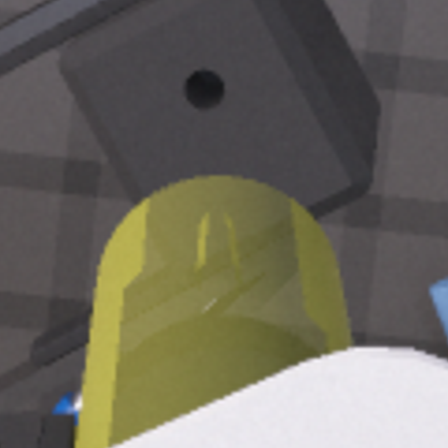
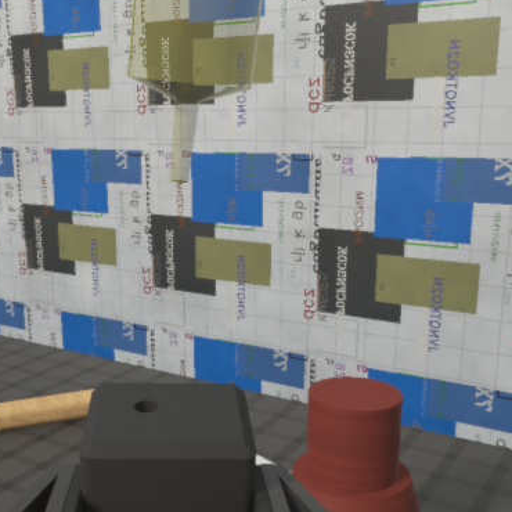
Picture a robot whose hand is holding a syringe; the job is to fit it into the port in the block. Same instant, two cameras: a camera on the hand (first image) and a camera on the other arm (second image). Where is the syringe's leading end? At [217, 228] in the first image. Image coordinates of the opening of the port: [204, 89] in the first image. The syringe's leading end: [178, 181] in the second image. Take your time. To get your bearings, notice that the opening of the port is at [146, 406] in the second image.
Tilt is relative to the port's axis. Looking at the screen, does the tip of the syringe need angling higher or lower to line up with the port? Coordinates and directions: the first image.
Lower
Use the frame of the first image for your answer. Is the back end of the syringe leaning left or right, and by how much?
Right, 6°
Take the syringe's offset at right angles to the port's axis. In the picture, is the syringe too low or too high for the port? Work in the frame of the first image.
It's too low in the picture.
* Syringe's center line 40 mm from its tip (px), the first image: [222, 409]
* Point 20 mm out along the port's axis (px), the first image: [183, 132]
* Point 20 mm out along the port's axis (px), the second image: [145, 307]
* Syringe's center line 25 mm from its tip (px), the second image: [194, 29]
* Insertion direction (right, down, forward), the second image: [0.00, 0.94, 0.35]
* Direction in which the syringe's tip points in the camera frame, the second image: [-0.10, 0.96, 0.28]
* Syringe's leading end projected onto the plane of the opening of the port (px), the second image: [177, 398]
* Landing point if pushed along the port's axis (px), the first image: [255, 121]
